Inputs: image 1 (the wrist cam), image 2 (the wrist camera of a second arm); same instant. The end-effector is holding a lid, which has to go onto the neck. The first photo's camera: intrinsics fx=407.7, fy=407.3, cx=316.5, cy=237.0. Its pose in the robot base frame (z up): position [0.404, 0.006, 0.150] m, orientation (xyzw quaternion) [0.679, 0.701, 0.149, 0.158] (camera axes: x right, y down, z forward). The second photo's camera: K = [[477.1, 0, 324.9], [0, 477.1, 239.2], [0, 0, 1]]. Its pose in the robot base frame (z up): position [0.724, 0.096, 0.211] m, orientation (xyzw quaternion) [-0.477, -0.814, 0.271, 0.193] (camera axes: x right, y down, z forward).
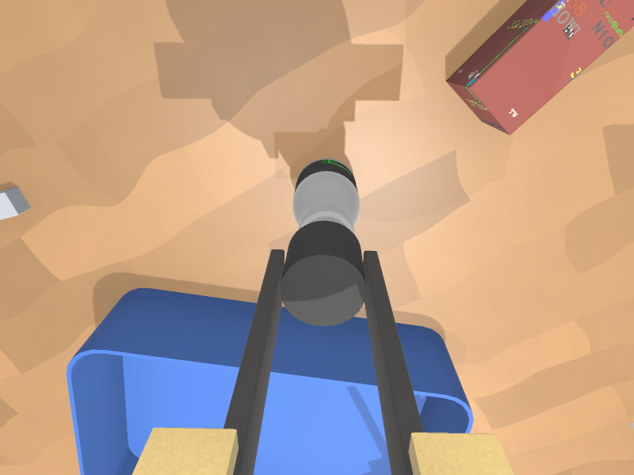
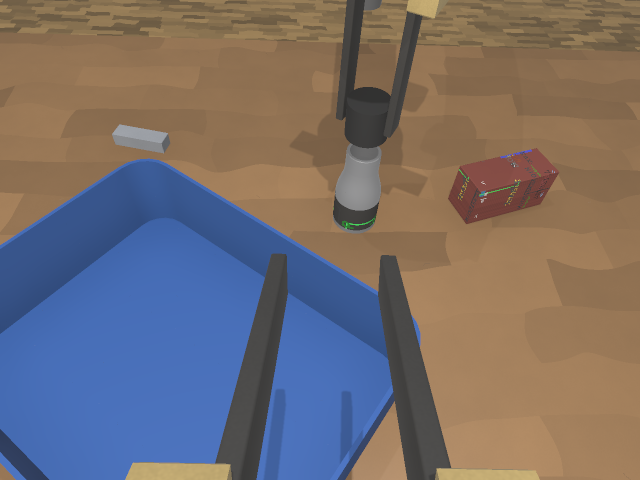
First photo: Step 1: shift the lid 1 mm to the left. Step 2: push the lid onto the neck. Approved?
Not yet. That move goes the wrong way. Move the lid 1 mm to the right. Then push it straight on.
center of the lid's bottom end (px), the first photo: (324, 253)
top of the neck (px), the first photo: (326, 238)
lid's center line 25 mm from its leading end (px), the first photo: (323, 289)
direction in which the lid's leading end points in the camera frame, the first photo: [0.03, -0.45, 0.89]
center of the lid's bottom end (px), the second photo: (365, 133)
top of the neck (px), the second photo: (364, 150)
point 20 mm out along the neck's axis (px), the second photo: (367, 127)
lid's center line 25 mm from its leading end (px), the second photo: (369, 103)
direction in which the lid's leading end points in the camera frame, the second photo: [-0.03, 0.61, 0.79]
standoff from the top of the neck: 14 mm
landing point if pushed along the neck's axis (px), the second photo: (363, 150)
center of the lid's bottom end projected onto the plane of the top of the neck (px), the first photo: (324, 238)
